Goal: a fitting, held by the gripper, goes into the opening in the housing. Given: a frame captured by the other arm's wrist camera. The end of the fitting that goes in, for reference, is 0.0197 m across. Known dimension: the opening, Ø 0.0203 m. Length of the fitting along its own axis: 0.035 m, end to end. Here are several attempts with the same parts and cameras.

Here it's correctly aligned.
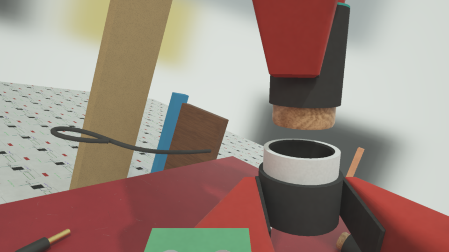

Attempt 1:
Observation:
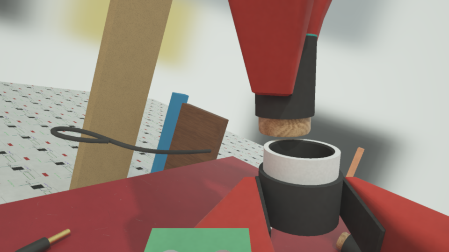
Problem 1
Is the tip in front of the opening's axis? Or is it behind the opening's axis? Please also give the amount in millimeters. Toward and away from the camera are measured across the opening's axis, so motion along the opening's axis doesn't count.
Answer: Behind, 14.3 mm
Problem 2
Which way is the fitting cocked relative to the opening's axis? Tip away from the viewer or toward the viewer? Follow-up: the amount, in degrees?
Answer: 0 deg
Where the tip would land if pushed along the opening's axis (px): (283, 136)
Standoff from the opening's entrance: 2.1 mm

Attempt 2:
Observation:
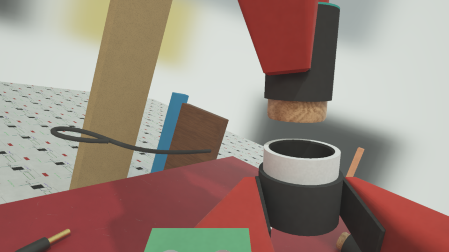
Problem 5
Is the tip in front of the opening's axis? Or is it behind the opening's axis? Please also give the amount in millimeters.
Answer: Behind, 4.3 mm
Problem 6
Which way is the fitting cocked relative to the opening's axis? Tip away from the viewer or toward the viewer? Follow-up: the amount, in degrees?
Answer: Toward, 2 deg
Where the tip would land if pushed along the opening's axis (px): (294, 144)
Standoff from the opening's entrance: 9.3 mm

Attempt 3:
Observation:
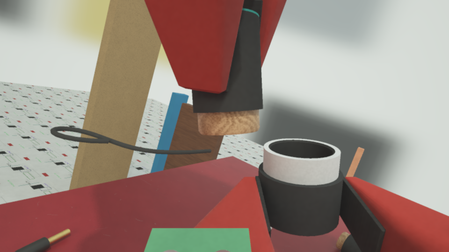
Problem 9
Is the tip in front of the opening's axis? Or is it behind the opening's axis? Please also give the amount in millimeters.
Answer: In front, 6.1 mm
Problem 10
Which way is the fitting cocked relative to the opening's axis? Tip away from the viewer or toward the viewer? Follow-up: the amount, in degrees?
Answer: Toward, 6 deg
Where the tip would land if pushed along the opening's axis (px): (229, 149)
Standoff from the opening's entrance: 6.2 mm

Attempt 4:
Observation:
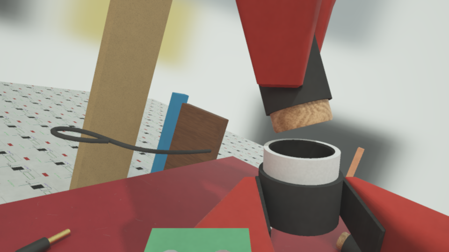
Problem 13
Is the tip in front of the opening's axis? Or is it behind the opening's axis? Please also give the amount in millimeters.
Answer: Behind, 2.3 mm
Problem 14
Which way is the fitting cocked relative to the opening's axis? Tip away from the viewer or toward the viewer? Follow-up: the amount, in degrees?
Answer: Toward, 13 deg
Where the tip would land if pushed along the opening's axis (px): (301, 146)
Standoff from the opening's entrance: 6.9 mm

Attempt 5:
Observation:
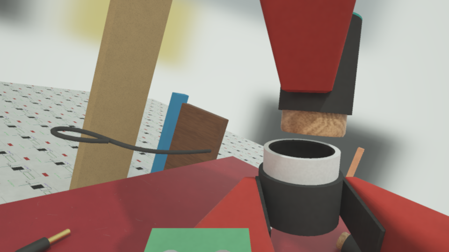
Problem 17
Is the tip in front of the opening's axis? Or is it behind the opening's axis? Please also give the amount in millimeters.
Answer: In front, 2.3 mm
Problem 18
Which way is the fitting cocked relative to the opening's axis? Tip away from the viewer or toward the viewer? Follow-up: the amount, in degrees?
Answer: Toward, 10 deg
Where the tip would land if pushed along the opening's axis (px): (310, 150)
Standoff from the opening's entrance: 5.9 mm

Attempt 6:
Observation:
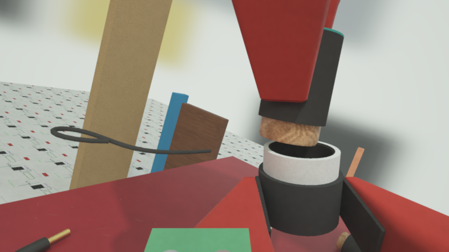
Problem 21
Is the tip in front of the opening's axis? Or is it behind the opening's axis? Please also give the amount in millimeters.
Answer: Behind, 0.8 mm
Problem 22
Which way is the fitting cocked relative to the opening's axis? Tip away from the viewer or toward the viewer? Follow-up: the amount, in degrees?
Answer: Toward, 6 deg
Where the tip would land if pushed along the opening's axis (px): (286, 146)
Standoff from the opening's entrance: 2.5 mm
